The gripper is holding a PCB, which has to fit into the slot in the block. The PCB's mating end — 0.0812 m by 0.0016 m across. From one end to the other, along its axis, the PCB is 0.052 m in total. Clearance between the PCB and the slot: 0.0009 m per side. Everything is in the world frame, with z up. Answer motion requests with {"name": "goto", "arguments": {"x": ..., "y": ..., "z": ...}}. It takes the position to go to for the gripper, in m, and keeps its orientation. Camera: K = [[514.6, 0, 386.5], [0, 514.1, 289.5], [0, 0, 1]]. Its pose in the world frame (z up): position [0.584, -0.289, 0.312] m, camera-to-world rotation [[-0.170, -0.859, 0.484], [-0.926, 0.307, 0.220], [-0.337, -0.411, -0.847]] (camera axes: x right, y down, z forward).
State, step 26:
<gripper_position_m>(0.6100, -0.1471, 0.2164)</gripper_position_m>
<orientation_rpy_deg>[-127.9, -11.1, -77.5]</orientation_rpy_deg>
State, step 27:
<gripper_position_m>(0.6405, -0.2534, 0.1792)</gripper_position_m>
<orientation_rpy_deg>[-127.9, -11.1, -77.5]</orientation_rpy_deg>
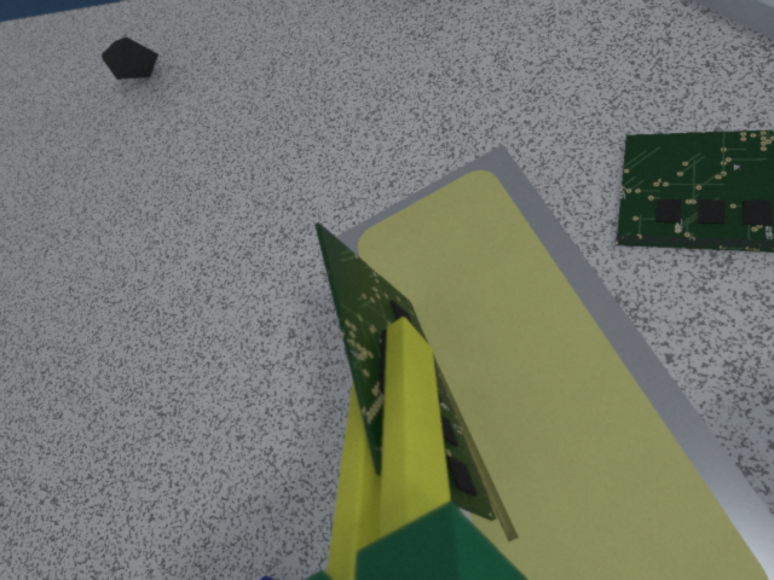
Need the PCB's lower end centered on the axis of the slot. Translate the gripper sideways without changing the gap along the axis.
{"name": "goto", "arguments": {"x": 0.6372, "y": -0.2531, "z": 0.1792}}
